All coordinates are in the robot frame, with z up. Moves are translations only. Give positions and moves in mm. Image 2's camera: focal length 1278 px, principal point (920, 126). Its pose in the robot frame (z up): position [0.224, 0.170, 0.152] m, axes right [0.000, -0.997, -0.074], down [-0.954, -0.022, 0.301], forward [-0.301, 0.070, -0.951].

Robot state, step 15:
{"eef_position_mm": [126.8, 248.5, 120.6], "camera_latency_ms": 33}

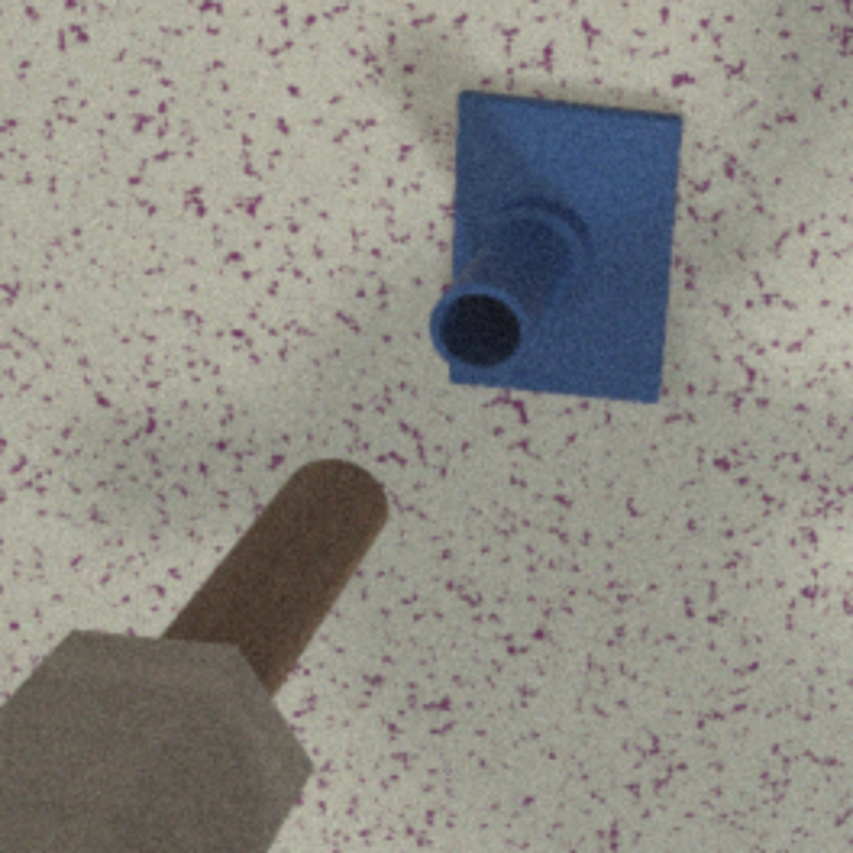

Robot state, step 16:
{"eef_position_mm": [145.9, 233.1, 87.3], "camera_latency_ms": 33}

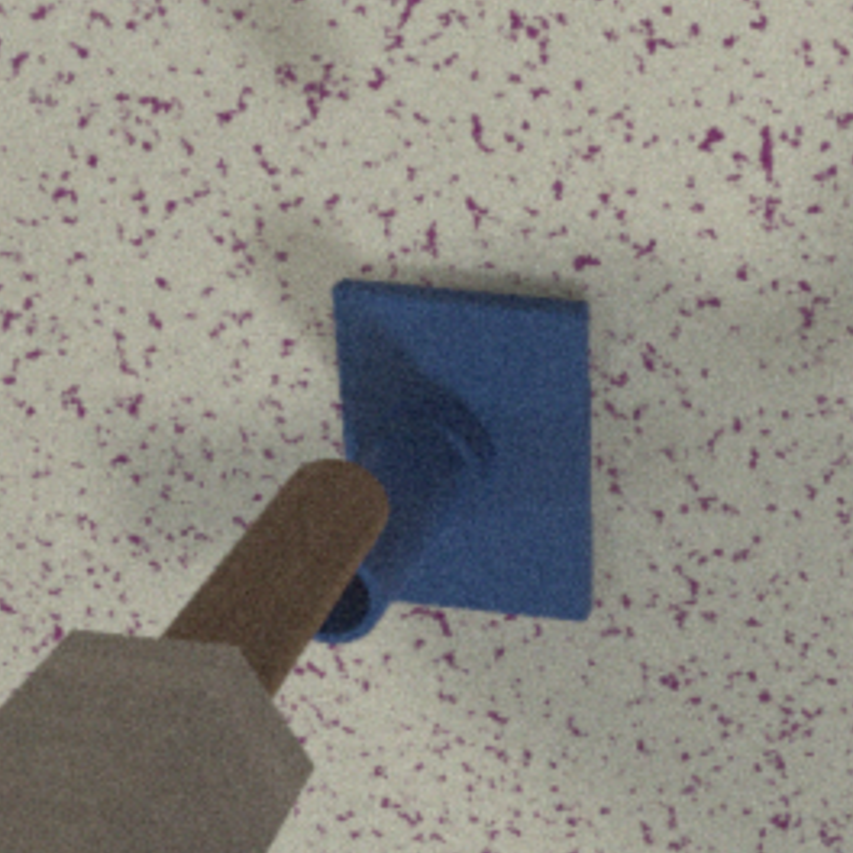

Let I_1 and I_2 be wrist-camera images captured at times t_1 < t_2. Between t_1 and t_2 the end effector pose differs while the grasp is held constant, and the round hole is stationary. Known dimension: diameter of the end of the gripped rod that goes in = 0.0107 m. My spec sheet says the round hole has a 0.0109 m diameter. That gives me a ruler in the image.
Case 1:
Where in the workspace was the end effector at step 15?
[126.8, 248.5, 120.6]
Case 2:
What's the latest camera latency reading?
33 ms
